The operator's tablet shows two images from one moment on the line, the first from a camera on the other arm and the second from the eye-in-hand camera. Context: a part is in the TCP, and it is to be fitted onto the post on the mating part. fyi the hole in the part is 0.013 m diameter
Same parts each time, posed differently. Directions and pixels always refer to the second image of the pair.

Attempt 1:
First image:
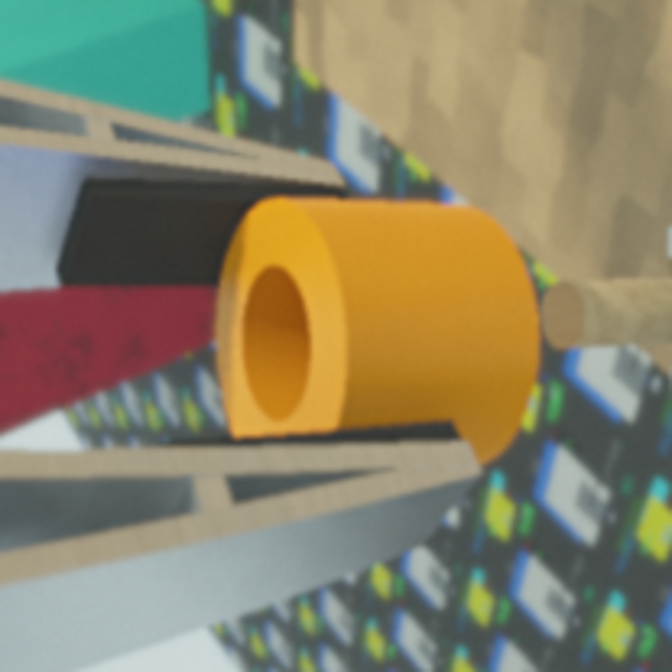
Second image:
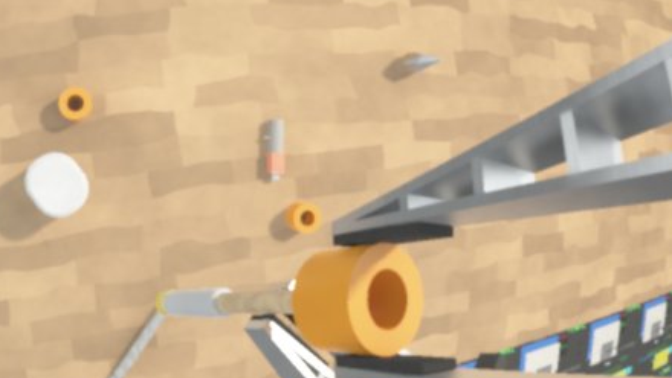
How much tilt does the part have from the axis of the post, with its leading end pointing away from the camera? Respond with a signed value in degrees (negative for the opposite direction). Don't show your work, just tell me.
0
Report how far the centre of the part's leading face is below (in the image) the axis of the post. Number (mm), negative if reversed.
0.0
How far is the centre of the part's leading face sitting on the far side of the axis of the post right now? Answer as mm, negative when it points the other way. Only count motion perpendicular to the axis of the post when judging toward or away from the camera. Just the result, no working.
-2.6

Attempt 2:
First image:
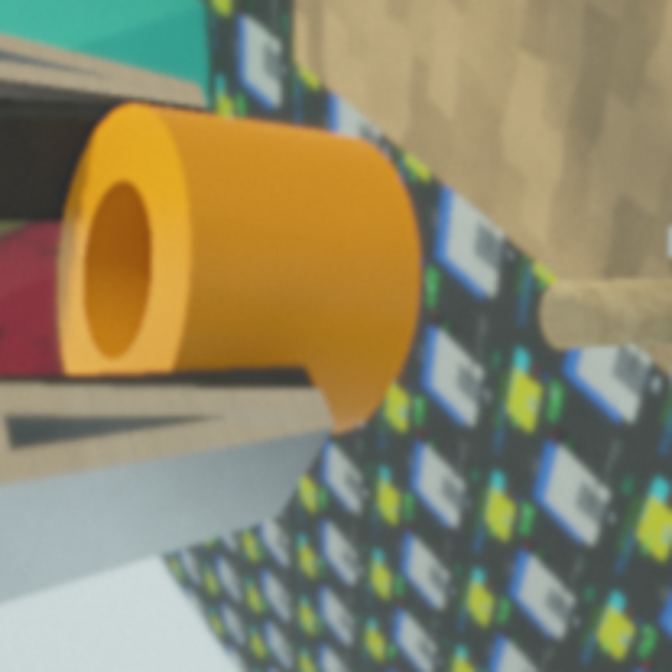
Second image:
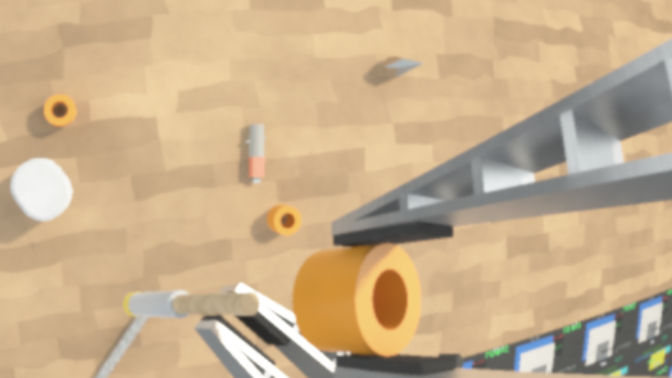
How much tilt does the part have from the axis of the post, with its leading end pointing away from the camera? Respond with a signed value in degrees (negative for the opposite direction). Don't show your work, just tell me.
-6
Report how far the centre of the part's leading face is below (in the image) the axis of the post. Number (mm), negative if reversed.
-0.4
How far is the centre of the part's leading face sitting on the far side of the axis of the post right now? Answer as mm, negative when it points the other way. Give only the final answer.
4.3

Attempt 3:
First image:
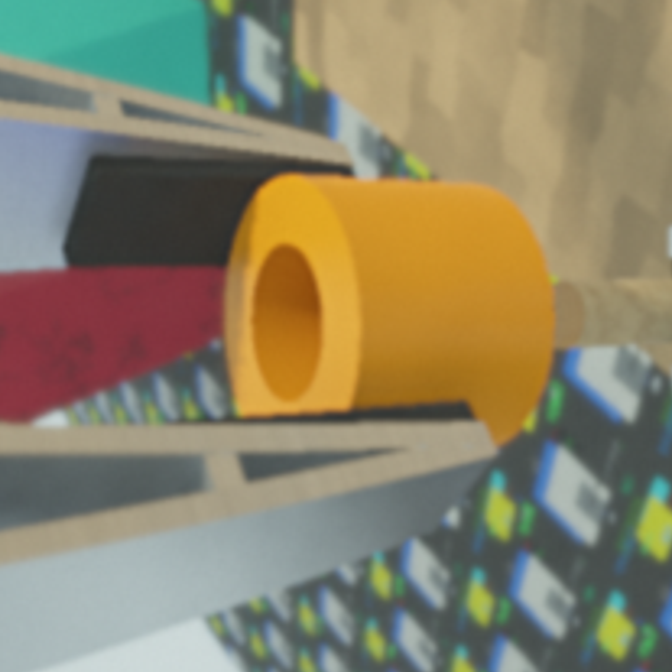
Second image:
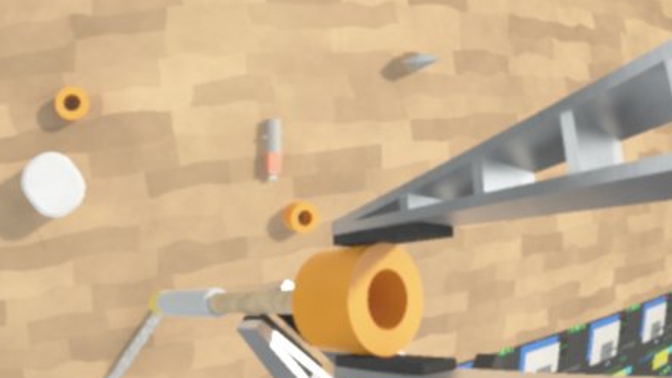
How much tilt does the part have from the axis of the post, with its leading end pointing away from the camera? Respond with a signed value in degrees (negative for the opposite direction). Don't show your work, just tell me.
0
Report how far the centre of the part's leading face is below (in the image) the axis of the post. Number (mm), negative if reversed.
0.0
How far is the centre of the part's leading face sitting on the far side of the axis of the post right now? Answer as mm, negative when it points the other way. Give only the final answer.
0.0
